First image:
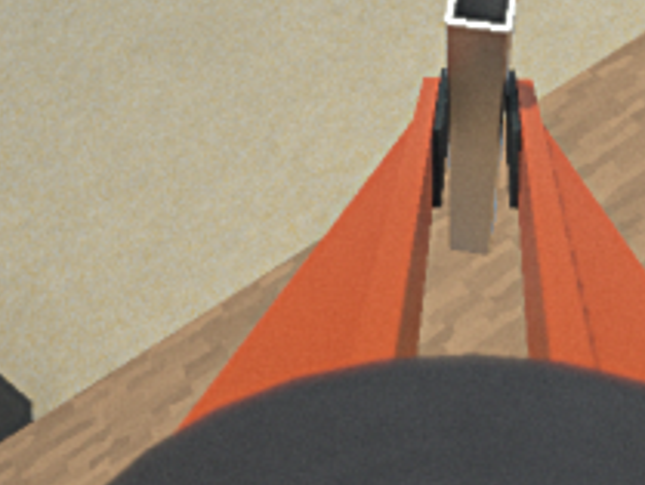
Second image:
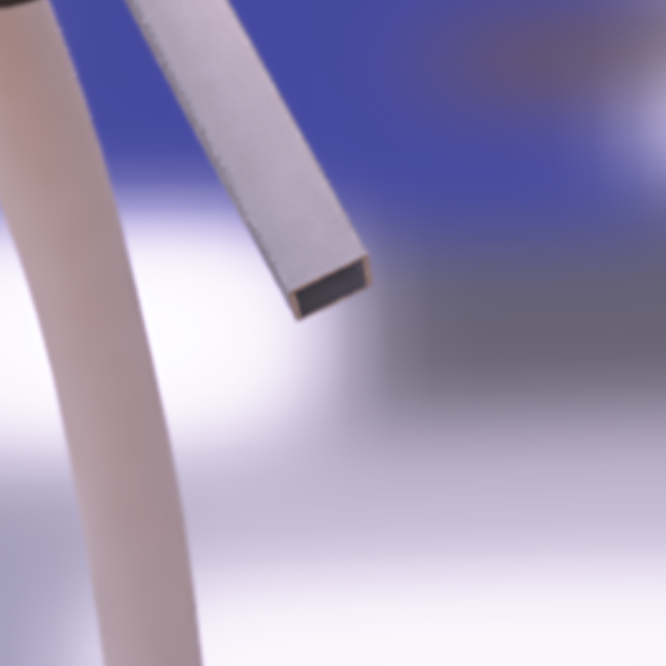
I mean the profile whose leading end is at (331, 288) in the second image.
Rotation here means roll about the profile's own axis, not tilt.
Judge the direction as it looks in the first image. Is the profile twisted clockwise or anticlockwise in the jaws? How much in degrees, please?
7.2 degrees clockwise

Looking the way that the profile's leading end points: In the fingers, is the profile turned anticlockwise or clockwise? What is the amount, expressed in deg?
7.2 degrees clockwise

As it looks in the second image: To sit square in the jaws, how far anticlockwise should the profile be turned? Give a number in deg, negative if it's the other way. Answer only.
-7.2
